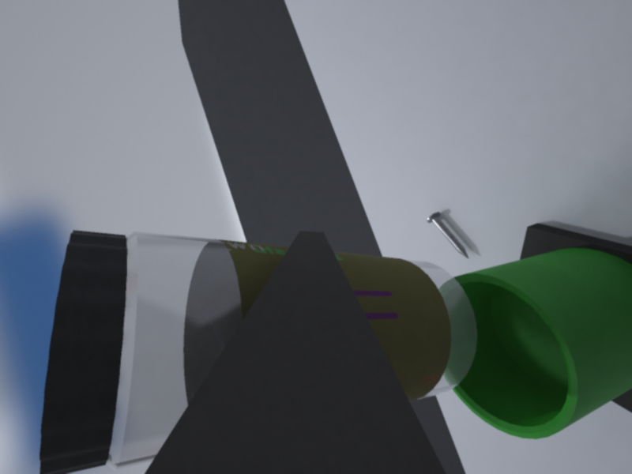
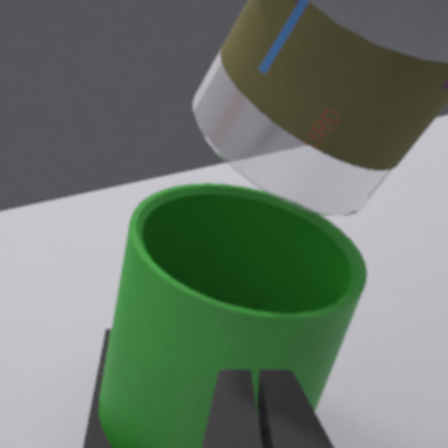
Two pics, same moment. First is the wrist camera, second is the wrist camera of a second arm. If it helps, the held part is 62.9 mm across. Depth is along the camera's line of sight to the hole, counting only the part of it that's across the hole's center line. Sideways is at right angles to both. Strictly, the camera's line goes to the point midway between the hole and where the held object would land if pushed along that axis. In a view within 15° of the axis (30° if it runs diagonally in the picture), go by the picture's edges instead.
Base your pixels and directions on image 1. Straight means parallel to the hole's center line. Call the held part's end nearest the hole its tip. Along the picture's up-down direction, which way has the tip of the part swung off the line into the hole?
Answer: Downward
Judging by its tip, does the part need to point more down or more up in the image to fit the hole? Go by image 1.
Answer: up
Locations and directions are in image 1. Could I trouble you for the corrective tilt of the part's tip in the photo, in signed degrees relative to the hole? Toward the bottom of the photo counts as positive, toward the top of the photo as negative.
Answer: -8°
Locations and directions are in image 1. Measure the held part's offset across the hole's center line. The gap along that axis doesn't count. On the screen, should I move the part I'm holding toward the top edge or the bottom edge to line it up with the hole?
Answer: bottom
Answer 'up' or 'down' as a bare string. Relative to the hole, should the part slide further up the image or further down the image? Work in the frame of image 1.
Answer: down
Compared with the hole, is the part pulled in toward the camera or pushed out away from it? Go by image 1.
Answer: Pushed out
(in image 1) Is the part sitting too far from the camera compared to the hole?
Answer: Yes
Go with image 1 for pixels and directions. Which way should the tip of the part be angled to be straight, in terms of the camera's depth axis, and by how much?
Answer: Toward the camera, 15°
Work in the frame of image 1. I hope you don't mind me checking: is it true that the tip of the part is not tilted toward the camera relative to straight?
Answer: Yes
